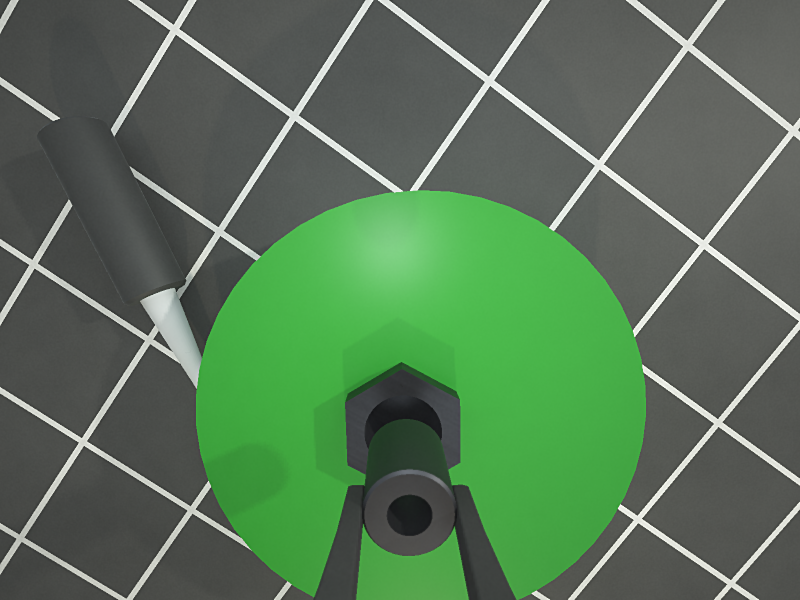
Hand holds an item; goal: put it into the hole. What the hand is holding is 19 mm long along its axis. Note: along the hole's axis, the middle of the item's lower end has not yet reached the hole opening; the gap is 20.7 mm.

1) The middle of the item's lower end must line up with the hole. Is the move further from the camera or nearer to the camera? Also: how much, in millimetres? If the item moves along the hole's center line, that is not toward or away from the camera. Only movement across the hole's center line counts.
5 mm further
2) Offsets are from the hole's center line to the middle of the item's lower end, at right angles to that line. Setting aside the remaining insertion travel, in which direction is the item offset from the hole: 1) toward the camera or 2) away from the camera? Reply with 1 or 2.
1
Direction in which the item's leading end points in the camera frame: [-0.01, -0.15, 0.99]
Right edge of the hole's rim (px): [442, 430]
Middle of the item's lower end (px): [405, 454]
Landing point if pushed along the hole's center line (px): [403, 415]
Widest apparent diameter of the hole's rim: 78 px
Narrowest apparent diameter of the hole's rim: 73 px
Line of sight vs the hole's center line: 25°
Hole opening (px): [403, 433]
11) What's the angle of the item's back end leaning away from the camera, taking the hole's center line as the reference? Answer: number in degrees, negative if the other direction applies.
2
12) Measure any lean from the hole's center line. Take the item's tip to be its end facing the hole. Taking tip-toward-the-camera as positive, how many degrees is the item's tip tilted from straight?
2 degrees
